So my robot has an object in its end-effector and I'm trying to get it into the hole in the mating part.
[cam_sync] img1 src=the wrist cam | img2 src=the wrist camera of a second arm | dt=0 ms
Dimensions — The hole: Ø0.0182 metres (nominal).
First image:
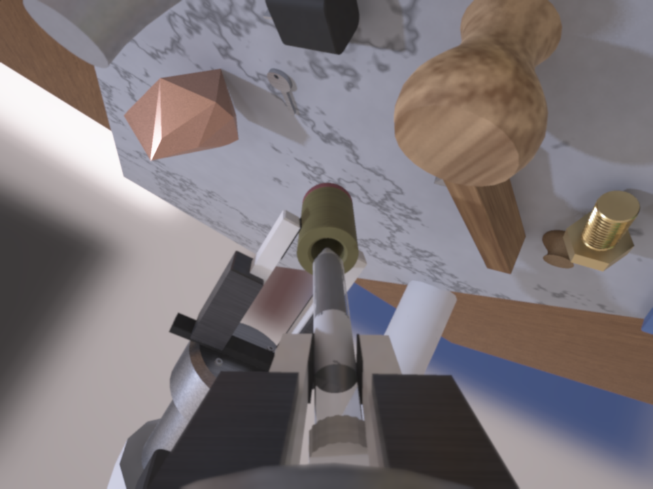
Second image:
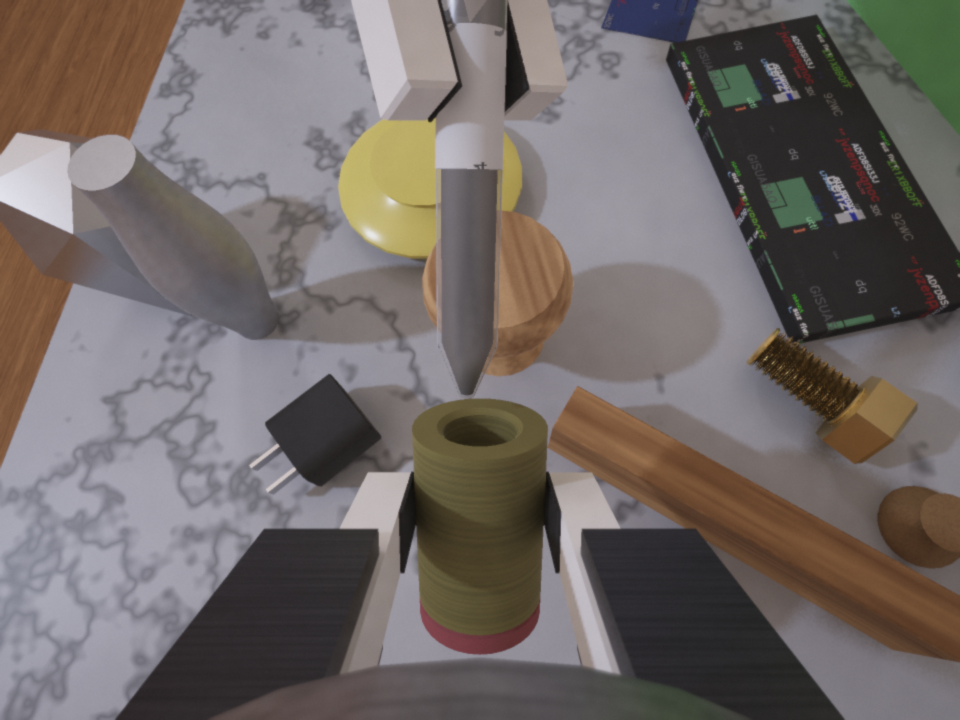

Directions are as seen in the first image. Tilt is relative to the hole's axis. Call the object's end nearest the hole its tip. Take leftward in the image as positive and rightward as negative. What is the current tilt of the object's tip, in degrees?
2°
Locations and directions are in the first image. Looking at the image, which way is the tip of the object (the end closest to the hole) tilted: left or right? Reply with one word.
left
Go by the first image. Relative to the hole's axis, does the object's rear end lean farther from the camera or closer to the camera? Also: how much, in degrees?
Closer, 1°
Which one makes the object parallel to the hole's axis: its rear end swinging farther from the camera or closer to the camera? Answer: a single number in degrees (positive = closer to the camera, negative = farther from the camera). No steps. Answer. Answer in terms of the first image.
-1
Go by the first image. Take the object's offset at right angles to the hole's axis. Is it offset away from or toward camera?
Toward
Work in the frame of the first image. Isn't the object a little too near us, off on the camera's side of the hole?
Yes
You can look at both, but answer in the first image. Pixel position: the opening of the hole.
(327, 253)
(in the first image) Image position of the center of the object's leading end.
(327, 250)
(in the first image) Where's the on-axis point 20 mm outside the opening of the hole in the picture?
(327, 276)
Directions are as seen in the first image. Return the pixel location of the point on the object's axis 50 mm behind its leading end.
(331, 317)
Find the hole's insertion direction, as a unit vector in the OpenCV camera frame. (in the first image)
[0.00, -0.54, 0.84]
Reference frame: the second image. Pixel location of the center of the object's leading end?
(466, 396)
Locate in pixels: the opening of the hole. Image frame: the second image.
(479, 425)
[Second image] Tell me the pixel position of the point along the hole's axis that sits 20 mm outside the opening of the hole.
(479, 347)
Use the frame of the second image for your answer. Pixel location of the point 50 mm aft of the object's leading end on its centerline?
(469, 185)
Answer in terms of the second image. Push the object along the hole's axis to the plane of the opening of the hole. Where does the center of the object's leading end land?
(466, 417)
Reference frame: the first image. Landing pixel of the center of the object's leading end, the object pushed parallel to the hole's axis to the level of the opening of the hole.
(327, 244)
